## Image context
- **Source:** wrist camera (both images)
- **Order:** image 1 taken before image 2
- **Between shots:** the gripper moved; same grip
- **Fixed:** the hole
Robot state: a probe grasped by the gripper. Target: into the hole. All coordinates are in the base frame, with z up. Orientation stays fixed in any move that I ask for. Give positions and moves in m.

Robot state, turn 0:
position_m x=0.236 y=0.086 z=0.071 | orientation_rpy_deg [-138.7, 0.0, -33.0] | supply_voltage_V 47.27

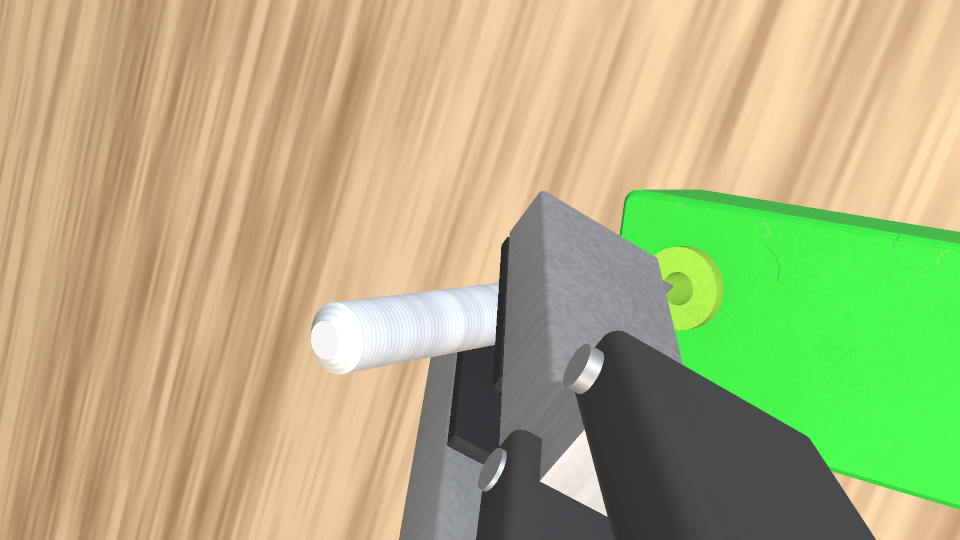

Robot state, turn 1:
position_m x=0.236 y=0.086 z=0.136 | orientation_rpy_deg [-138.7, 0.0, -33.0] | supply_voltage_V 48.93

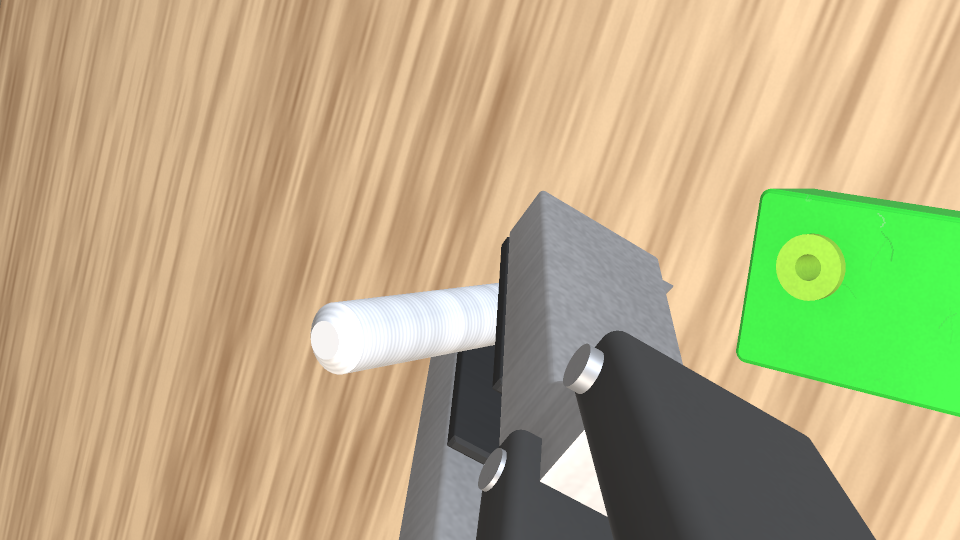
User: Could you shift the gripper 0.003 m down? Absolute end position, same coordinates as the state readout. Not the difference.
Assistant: x=0.236 y=0.086 z=0.133
